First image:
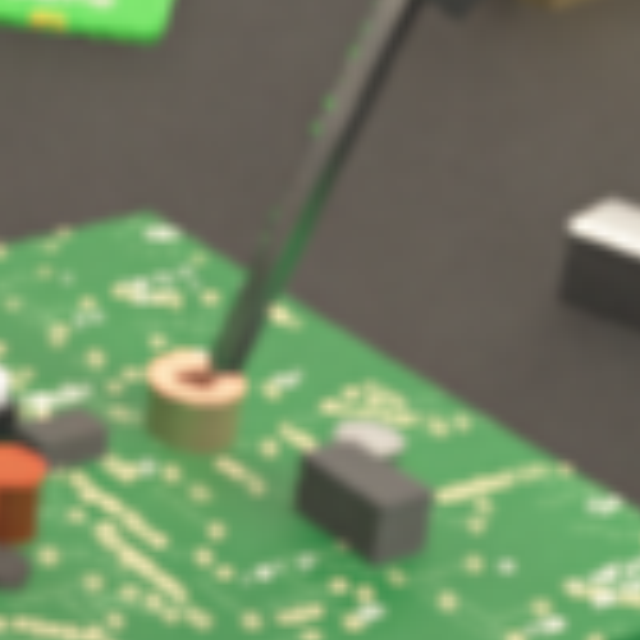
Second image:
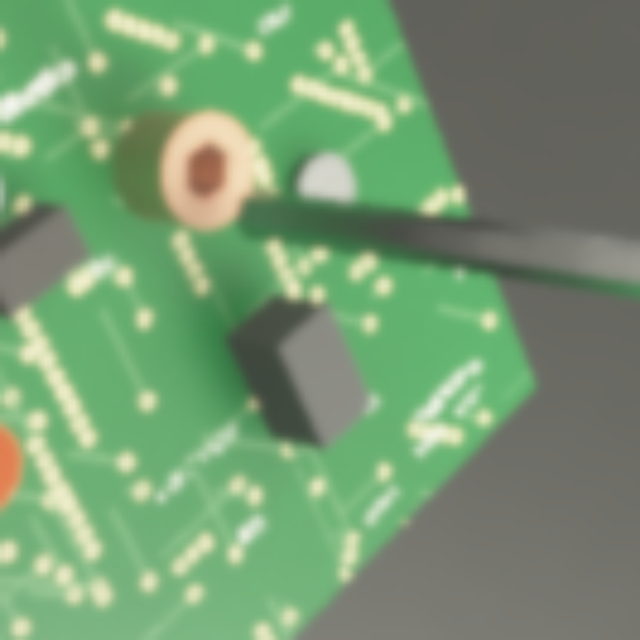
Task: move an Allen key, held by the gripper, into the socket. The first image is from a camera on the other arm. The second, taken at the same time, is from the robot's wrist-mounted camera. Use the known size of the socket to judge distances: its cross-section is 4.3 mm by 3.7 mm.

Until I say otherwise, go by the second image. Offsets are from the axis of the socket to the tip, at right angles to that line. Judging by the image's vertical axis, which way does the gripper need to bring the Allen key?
Up

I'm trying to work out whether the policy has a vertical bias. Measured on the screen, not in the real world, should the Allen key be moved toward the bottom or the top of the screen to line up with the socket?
Top

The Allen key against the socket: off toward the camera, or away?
away

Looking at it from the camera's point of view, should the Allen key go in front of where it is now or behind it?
front

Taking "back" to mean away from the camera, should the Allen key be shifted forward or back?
forward

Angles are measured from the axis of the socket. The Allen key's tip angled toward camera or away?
toward

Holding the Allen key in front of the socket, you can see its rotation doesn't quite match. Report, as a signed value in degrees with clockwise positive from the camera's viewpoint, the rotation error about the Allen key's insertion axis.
+15 degrees
